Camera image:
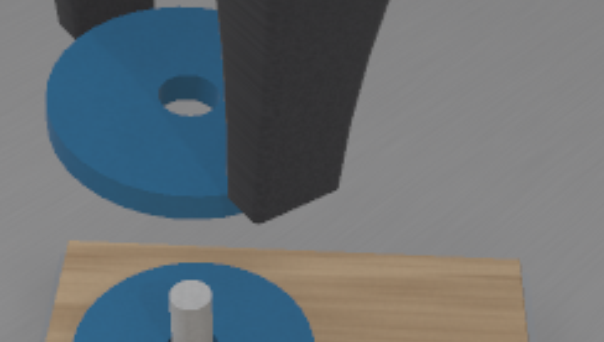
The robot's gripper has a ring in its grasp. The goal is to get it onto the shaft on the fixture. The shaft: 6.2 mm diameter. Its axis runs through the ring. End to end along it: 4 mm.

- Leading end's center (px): [187, 119]
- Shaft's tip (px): [190, 294]
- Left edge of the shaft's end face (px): [169, 295]
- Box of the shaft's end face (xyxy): [169, 279, 211, 310]
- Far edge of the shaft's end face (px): [189, 279]
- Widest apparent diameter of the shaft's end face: 42 px
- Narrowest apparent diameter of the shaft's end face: 30 px
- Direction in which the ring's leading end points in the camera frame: [-0.04, 0.70, 0.72]
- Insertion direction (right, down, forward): [0.04, 0.74, 0.67]
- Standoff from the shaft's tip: 32.5 mm
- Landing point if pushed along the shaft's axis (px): [195, 293]
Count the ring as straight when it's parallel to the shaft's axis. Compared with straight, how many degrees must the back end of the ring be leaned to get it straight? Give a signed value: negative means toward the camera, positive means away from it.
+4°
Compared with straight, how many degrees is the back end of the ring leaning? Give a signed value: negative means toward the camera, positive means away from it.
-4°
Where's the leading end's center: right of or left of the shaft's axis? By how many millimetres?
Right, 0.7 mm
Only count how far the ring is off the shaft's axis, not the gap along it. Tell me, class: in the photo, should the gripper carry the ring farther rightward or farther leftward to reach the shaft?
It should carry it farther leftward.
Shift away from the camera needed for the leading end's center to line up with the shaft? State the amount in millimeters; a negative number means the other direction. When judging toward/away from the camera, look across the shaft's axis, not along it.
-0.3
